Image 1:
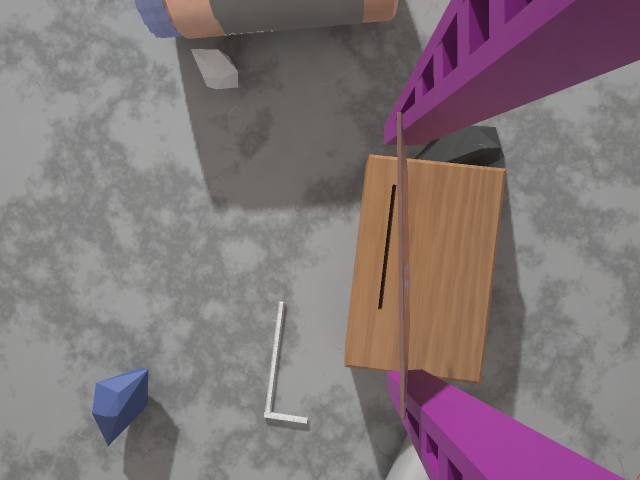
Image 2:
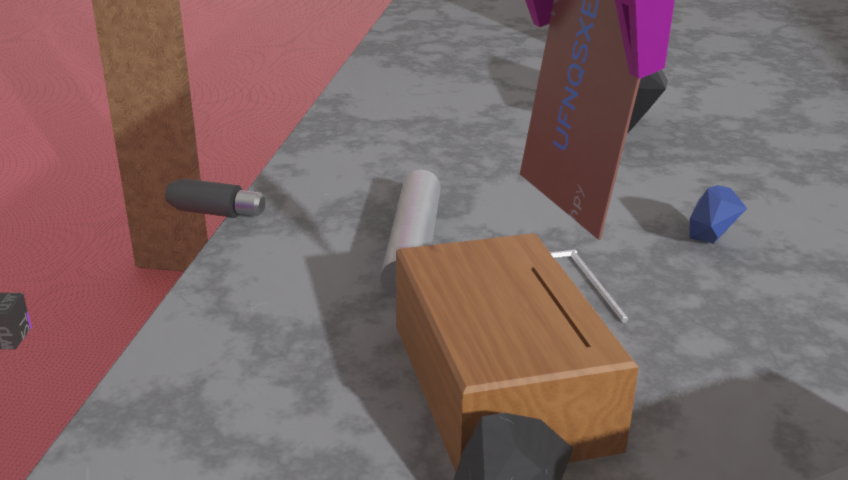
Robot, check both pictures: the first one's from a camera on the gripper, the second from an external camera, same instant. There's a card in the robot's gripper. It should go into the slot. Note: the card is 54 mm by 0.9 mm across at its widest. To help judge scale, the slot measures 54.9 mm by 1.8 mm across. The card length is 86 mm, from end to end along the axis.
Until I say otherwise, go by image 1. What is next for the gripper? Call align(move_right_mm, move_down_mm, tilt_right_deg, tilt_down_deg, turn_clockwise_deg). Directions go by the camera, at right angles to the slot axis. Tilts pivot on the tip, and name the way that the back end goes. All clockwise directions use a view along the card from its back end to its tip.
align(-3.7, -0.6, 8, -1, 7)
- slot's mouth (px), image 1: [387, 247]
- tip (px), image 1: [407, 250]
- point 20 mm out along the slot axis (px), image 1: [391, 247]
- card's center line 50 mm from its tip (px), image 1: [405, 257]
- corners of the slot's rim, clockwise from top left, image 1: [392, 185], [396, 186], [382, 308], [378, 307]
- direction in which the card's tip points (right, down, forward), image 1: [0.19, -0.01, 0.98]
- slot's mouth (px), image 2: [557, 304]
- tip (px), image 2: [557, 205]
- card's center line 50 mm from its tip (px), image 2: [589, 59]
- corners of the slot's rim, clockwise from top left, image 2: [529, 267], [534, 267], [590, 345], [585, 346]
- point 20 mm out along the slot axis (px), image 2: [562, 255]
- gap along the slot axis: 39.9 mm
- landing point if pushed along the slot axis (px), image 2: [548, 305]
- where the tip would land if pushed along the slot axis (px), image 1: [395, 248]
